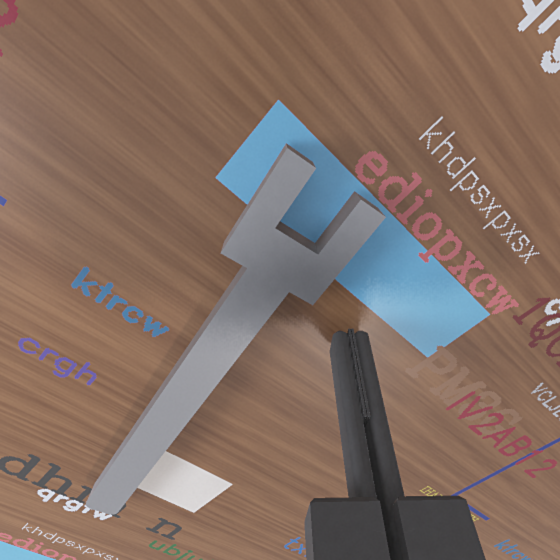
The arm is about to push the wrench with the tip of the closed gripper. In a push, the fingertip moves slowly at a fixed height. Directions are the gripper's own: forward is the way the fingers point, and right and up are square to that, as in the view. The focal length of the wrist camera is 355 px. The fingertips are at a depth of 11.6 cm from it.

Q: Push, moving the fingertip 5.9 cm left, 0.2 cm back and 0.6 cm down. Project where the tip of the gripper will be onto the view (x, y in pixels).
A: (168, 356)

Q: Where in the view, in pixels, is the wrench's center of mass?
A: (199, 369)

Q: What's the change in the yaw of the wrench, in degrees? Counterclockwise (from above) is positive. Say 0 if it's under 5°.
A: 14
